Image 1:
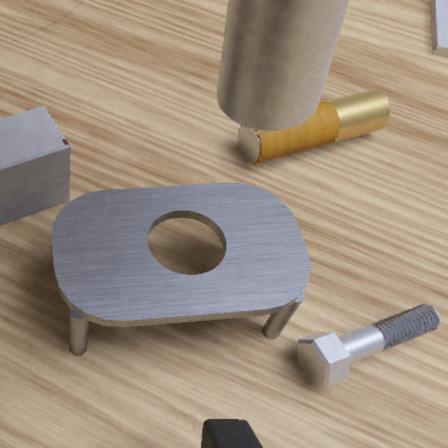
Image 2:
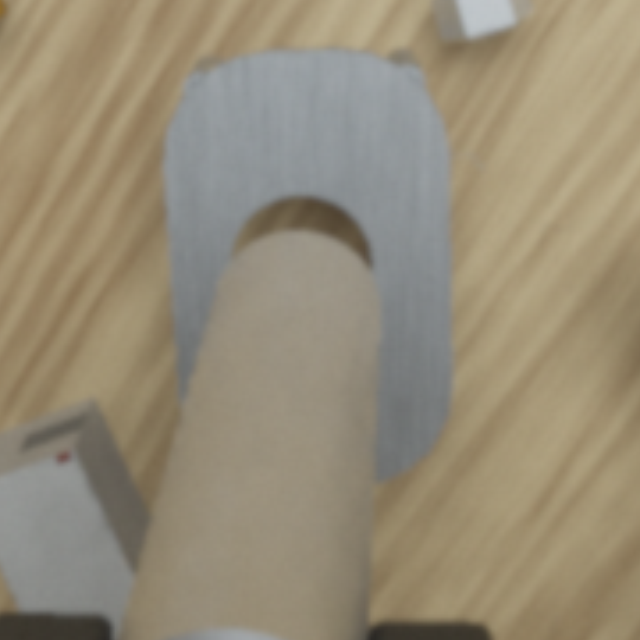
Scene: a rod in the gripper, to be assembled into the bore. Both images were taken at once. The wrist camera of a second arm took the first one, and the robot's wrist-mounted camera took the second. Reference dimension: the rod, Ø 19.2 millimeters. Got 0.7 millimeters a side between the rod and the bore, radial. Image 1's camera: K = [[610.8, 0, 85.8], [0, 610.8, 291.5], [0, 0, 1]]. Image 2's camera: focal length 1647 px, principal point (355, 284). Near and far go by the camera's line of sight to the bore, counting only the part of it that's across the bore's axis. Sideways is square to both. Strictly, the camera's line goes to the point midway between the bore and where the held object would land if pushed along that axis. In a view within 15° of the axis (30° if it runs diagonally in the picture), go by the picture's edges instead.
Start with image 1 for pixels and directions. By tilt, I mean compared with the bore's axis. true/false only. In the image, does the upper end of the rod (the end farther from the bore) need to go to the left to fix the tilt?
false
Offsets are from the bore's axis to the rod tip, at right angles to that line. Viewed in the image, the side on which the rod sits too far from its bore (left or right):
Right
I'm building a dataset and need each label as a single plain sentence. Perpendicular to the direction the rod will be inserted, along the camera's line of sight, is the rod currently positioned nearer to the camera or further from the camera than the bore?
It is positioned further from the camera.
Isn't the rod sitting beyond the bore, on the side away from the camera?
Yes
